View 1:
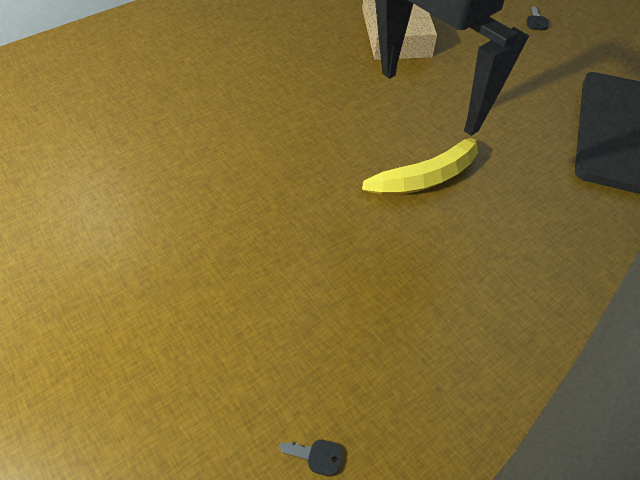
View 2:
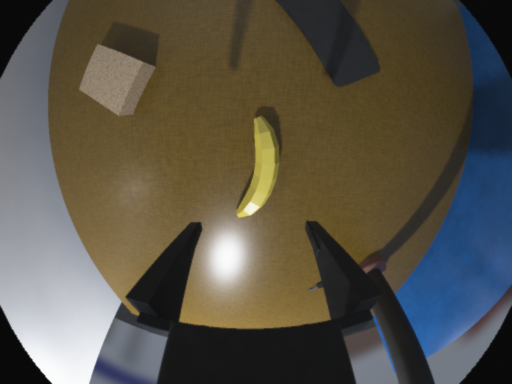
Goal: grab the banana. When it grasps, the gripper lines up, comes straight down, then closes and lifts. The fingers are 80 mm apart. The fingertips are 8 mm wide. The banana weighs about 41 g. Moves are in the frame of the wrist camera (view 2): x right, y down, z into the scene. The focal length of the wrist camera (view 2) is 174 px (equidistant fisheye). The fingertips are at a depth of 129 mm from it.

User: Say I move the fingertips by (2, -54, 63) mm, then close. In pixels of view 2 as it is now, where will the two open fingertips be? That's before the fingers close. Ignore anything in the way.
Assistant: (220, 167) and (291, 166)

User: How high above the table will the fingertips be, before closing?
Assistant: 9 mm

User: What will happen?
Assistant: It's held firmly, and lifts cleanly.

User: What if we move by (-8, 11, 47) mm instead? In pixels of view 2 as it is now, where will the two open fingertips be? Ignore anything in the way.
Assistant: (208, 227) and (285, 227)

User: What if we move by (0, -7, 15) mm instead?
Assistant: (207, 214) and (300, 213)

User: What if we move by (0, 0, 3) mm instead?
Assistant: (203, 224) and (304, 223)

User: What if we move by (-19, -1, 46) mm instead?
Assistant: (197, 215) and (274, 215)

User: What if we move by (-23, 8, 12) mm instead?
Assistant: (181, 230) and (273, 231)

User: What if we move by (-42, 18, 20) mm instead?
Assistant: (168, 238) and (251, 241)

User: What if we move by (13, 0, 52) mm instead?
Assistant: (228, 216) and (303, 215)

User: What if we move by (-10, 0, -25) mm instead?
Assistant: (176, 231) and (301, 232)
